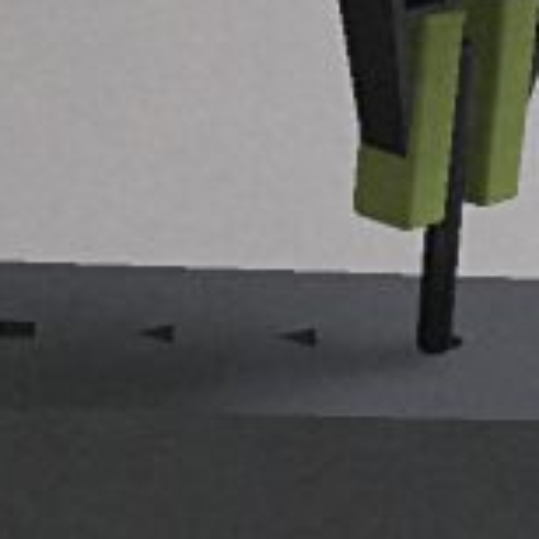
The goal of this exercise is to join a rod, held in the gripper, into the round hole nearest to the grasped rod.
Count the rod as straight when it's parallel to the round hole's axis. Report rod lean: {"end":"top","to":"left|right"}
{"end":"top","to":"right"}
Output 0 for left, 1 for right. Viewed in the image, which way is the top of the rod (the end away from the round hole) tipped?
1
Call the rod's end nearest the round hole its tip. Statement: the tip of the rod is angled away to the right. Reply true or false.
false
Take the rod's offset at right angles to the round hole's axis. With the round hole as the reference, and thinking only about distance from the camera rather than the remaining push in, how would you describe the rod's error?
Closer to the camera than the target
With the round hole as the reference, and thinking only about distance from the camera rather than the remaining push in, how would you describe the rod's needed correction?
Further from the camera
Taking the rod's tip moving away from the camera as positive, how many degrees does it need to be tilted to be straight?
-9°
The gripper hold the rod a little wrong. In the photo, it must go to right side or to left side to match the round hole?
Right side
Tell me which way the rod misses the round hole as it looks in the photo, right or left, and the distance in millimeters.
Left, 1 millimeter
